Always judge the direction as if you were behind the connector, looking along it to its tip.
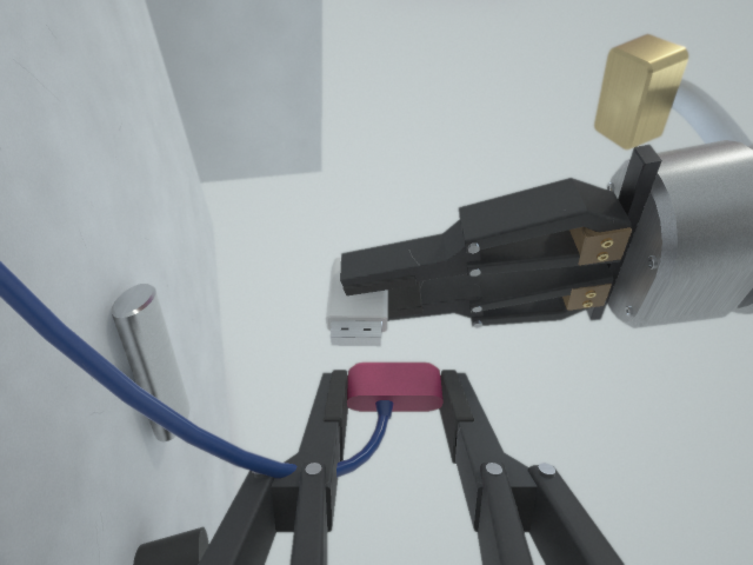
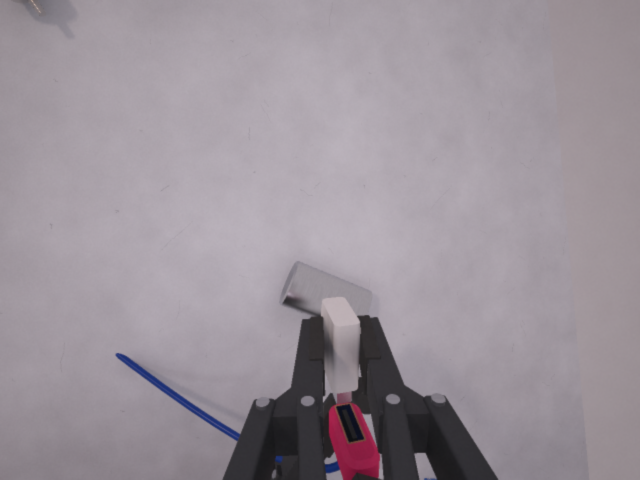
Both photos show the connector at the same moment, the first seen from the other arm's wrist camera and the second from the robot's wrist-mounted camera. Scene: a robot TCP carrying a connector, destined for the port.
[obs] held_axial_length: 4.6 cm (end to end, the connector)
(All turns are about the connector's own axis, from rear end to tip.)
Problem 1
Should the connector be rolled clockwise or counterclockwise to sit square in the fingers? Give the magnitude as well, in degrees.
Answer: 13.1° clockwise

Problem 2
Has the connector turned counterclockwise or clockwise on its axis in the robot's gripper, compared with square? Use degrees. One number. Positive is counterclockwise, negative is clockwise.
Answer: 13.1
